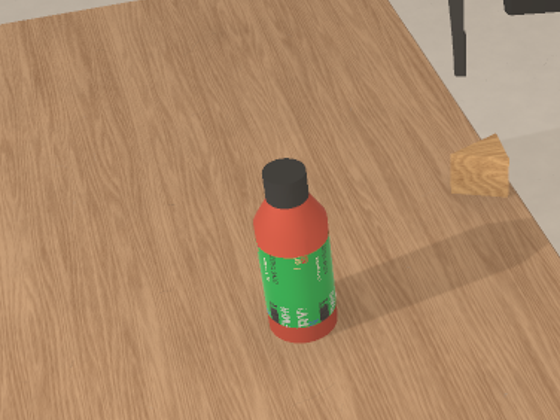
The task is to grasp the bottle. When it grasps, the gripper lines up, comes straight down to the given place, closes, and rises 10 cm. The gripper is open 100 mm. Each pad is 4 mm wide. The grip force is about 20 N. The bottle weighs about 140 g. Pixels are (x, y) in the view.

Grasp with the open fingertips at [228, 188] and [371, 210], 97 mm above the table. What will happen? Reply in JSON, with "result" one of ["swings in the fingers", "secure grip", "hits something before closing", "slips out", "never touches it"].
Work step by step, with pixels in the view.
Way in: clear.
The fingers overlap it by 33 mm from their tips.
They meet a corner or a slope.
That's too steep for friction to hold.
Answer: {"result": "slips out"}
